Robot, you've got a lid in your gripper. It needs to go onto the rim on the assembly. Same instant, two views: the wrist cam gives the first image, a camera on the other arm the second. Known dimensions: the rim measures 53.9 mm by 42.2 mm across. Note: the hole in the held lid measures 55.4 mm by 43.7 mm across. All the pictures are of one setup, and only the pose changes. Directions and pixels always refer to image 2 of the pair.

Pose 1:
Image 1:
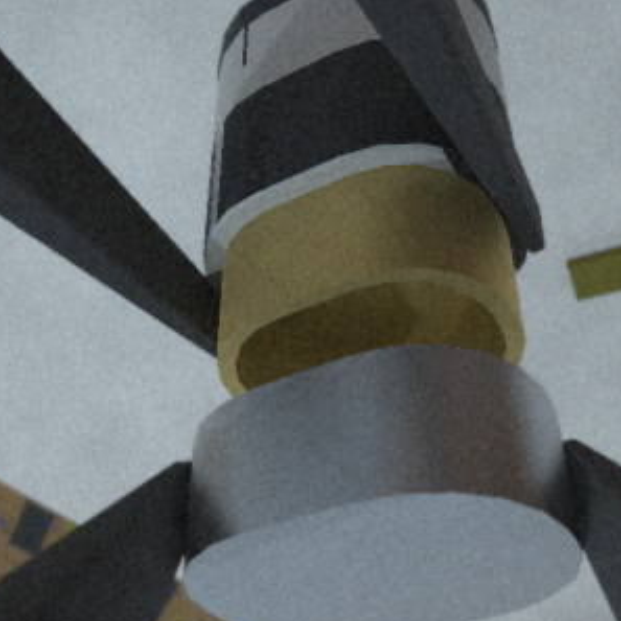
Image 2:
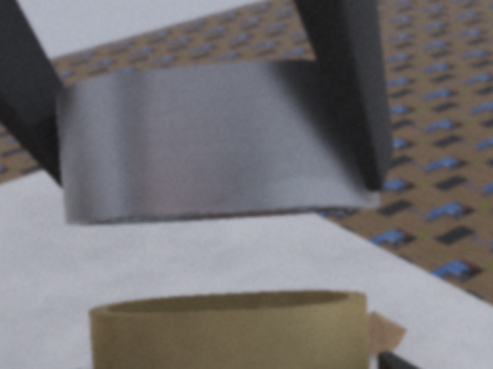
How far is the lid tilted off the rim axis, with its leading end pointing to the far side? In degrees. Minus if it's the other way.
-0.2
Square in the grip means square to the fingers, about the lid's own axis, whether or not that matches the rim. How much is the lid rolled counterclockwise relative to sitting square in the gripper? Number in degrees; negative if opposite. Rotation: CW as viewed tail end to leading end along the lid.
24.4

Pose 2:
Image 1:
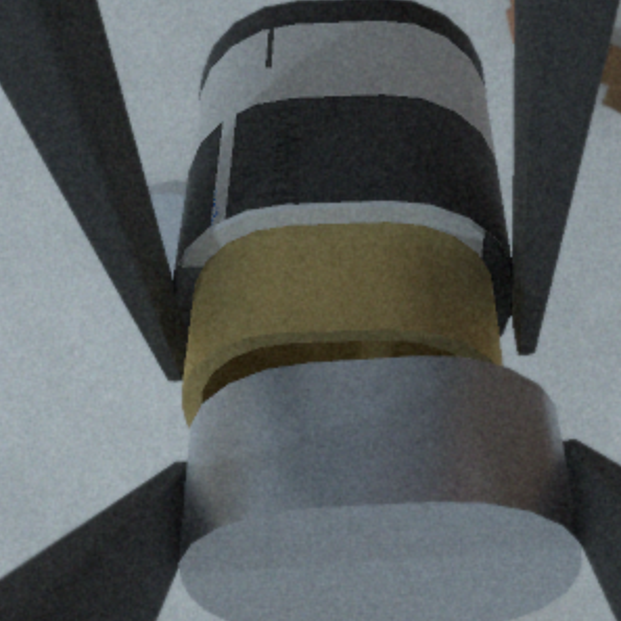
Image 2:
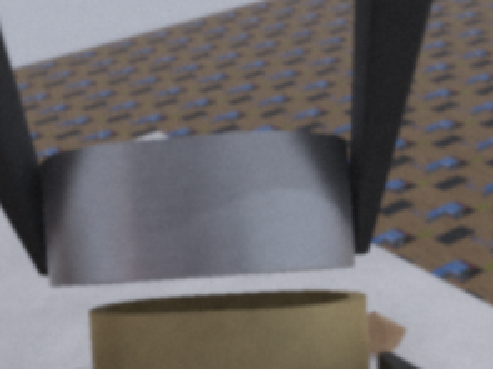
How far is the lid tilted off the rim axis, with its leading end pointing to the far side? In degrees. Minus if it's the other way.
-3.0
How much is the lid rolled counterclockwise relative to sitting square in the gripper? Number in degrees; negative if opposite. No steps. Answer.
0.0

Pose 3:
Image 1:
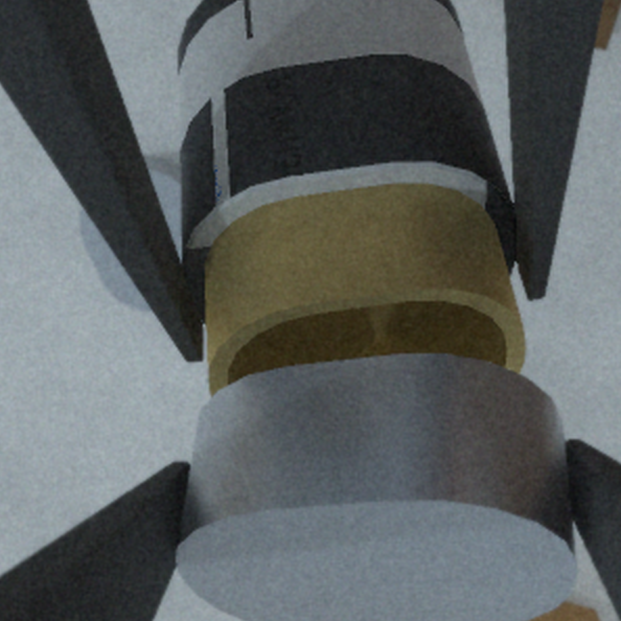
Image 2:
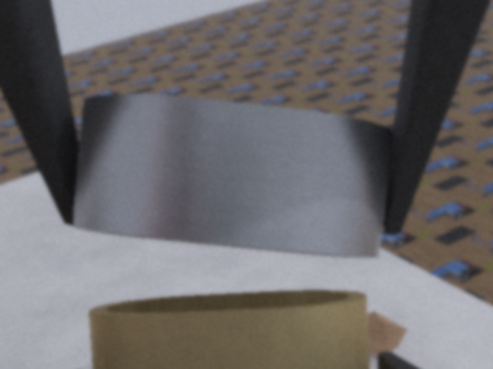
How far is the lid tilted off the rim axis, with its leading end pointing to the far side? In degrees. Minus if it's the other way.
1.3
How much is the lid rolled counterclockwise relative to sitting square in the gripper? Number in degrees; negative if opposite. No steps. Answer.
10.3
